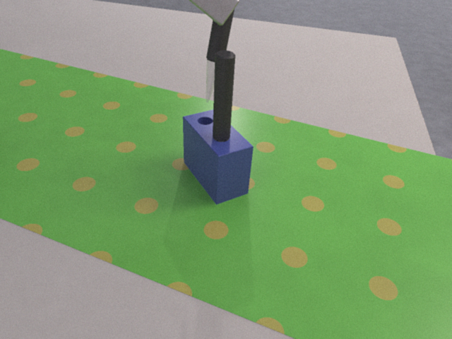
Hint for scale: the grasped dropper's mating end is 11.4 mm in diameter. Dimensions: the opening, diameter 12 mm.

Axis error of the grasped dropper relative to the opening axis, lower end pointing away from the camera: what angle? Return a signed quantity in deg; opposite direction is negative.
-10.5
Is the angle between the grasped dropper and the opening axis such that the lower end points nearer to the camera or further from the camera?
Nearer
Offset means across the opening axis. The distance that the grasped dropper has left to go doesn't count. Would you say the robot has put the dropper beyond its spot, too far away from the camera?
No
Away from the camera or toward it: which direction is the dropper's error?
Toward the camera.
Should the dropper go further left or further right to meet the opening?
left
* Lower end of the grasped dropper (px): [207, 101]
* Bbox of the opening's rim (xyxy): [197, 116, 212, 124]
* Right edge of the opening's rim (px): [213, 121]
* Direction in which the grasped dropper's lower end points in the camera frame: [-0.20, 0.87, 0.45]
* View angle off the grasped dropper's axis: 72.6 degrees
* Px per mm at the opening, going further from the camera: 0.7
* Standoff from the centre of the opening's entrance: 18.7 mm
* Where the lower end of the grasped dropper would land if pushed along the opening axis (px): [206, 124]
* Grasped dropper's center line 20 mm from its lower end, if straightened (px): [207, 76]
